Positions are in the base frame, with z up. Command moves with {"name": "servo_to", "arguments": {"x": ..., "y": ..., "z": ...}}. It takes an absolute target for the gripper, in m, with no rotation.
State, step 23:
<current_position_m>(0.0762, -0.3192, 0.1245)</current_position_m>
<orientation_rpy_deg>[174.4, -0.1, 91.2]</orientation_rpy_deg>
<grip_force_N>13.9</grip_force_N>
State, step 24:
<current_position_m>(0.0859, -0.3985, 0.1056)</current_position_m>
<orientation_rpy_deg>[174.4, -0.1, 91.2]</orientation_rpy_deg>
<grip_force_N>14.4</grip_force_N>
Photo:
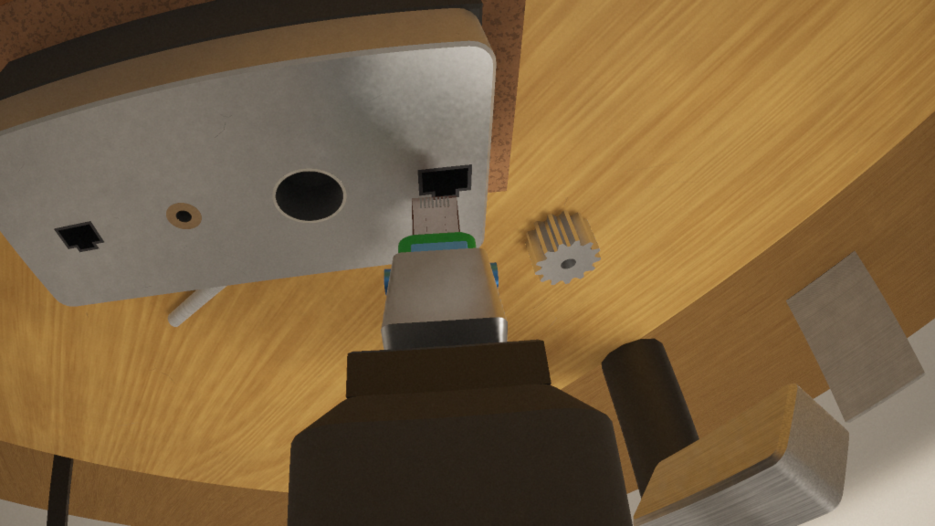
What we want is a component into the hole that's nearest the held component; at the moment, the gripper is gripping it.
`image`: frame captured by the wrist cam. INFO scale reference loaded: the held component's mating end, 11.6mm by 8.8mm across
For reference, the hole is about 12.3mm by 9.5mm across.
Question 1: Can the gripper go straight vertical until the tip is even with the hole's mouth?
{"name": "servo_to", "arguments": {"x": 0.0859, "y": -0.3985, "z": 0.0996}}
